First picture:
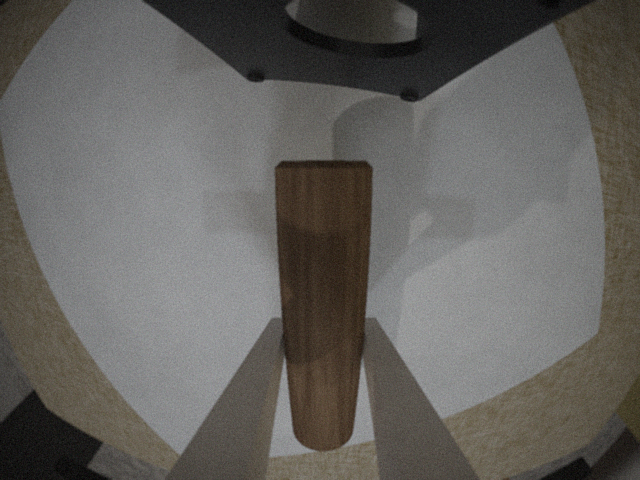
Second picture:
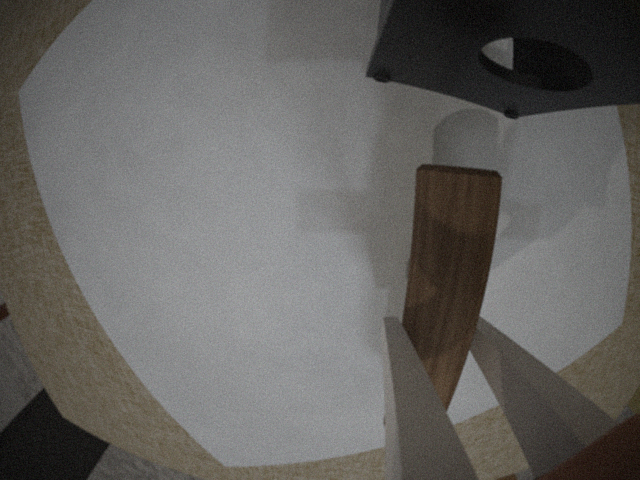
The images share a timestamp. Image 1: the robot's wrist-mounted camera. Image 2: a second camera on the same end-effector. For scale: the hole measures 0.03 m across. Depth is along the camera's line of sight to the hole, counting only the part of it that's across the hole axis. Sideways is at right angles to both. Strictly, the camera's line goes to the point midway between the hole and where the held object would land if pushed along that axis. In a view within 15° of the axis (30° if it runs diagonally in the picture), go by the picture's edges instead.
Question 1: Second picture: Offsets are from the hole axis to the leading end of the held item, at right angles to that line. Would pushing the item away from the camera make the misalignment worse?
Yes

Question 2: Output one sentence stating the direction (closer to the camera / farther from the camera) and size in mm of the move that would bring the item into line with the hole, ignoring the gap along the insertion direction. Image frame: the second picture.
Move it 24.8 mm closer to the camera.

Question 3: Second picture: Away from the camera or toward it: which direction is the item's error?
Away from the camera.

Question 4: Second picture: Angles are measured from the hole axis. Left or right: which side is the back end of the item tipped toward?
Right

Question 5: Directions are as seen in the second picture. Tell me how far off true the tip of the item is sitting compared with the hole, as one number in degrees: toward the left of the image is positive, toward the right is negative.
6.9°

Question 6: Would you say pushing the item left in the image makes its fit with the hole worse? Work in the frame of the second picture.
Yes
